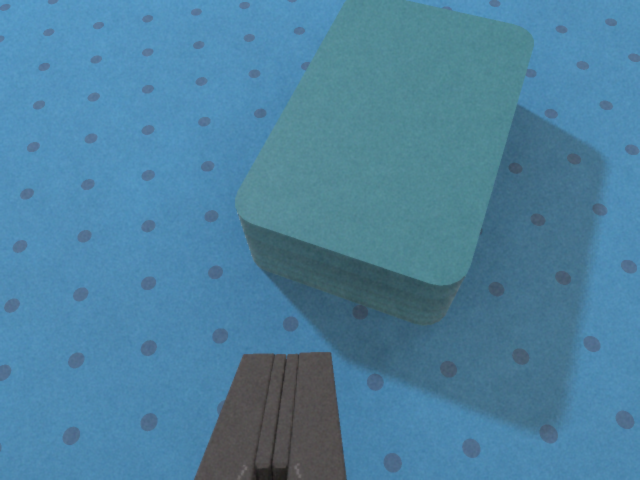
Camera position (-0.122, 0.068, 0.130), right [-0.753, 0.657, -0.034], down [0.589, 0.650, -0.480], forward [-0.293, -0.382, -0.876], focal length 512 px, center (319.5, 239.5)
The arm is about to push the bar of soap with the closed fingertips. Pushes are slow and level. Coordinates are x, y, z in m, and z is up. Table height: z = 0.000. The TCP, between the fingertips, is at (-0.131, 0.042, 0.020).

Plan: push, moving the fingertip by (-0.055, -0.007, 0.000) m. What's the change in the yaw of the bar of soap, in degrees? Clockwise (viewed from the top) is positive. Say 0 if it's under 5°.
-22

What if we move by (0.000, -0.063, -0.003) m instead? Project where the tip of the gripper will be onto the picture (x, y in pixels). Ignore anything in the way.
(140, 207)

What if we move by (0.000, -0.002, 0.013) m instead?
(277, 361)

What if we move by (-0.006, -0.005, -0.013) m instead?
(299, 365)

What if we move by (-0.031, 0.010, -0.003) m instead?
(420, 327)

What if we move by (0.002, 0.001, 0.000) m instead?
(283, 392)
